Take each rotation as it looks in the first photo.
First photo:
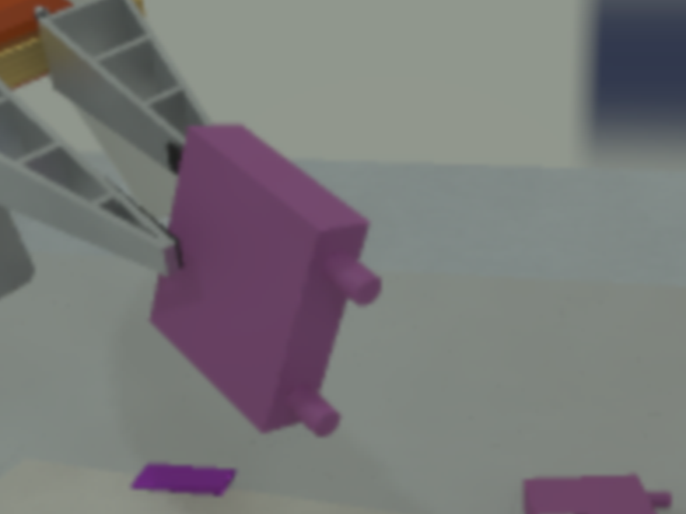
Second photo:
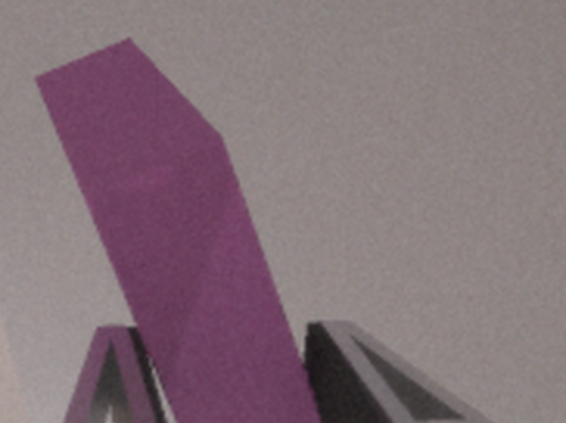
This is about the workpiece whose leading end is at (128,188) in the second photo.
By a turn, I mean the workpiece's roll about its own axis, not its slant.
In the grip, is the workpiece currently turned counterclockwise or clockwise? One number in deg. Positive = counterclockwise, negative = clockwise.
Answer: -21
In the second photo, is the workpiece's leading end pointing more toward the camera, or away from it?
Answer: away
